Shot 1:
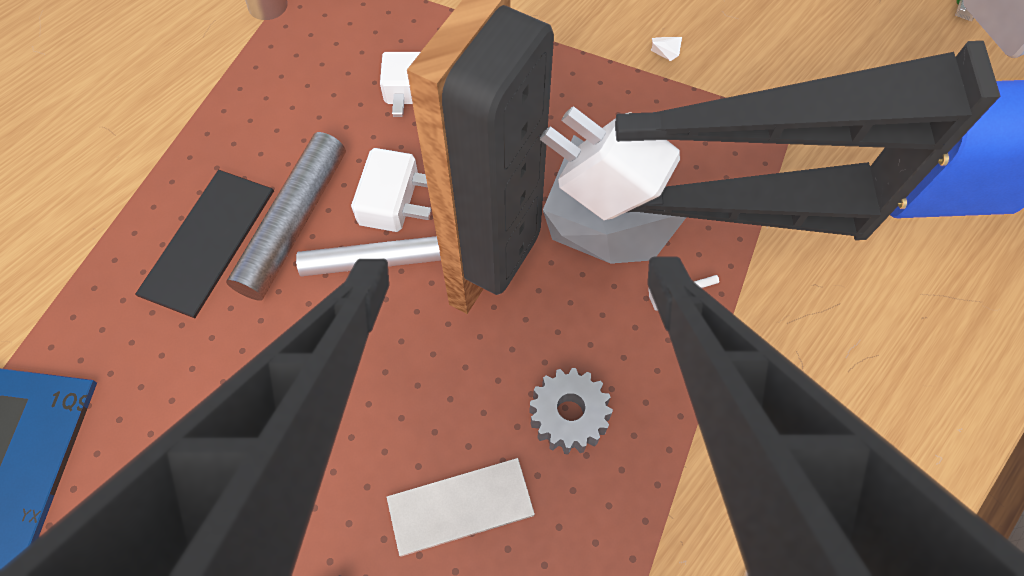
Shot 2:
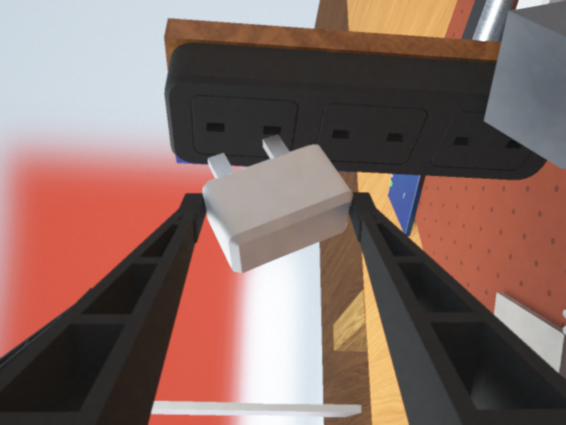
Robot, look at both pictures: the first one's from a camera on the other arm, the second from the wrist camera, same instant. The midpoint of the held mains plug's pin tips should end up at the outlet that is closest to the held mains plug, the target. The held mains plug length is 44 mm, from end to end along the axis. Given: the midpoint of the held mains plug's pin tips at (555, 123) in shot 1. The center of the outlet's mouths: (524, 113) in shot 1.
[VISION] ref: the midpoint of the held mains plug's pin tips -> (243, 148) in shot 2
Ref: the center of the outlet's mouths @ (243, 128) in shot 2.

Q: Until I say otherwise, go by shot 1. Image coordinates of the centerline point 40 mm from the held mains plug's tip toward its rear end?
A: (636, 184)

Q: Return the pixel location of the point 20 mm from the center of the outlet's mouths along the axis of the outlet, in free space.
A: (571, 134)

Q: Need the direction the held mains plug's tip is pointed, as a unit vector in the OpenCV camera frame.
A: [-0.80, -0.56, -0.21]

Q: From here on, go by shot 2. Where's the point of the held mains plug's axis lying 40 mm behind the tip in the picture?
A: (290, 229)

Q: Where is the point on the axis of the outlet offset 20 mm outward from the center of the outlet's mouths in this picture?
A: (242, 167)

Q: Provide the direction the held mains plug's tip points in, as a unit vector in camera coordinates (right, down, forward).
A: [-0.43, -0.73, 0.53]

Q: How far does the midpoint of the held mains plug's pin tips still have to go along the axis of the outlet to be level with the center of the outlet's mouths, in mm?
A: 12.1 mm

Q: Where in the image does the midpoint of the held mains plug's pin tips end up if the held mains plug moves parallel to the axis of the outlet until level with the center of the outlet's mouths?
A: (244, 125)

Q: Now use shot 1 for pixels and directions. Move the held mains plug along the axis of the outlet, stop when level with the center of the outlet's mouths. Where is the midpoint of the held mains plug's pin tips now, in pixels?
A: (526, 110)

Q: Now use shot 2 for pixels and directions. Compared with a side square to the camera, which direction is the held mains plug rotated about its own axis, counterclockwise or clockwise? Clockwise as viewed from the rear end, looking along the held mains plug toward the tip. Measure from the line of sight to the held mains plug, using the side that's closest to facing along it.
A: clockwise

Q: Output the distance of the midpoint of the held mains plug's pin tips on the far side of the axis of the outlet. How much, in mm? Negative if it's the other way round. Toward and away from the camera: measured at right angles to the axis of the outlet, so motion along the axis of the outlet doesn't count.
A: -1.7

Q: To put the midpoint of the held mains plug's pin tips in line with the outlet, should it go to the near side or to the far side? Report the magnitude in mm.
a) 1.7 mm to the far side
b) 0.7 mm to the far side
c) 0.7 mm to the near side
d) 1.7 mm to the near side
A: a

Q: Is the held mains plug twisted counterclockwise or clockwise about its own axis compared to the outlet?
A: counterclockwise

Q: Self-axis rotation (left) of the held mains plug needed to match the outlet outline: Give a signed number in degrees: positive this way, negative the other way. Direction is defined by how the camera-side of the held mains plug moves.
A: -5

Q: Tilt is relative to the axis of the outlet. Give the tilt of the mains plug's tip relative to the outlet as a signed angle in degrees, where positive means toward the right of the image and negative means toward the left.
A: -25°

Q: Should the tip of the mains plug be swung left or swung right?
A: It should be swung right.
